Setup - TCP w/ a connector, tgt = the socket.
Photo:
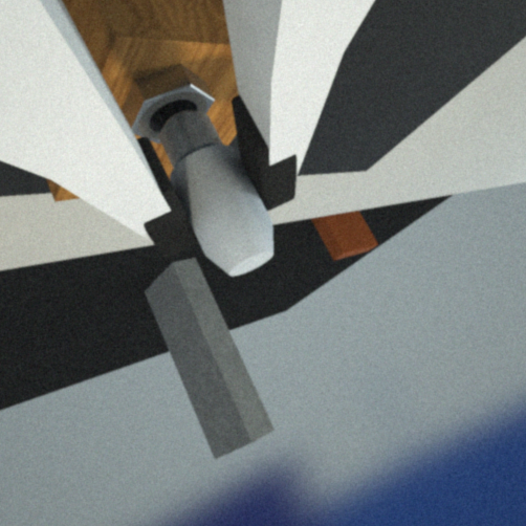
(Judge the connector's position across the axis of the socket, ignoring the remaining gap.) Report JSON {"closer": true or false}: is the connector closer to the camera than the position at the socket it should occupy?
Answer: {"closer": true}
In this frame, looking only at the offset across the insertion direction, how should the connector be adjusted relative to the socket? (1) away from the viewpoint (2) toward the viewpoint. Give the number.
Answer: 1
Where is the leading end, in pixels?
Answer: (181, 122)
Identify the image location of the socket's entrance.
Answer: (173, 116)
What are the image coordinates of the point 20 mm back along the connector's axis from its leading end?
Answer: (213, 186)
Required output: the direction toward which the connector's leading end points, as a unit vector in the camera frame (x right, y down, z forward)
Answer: [-0.44, -0.85, 0.28]
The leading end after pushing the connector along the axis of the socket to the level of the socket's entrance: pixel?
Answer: (170, 99)
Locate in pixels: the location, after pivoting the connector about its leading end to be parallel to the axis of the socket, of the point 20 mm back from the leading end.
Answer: (213, 186)
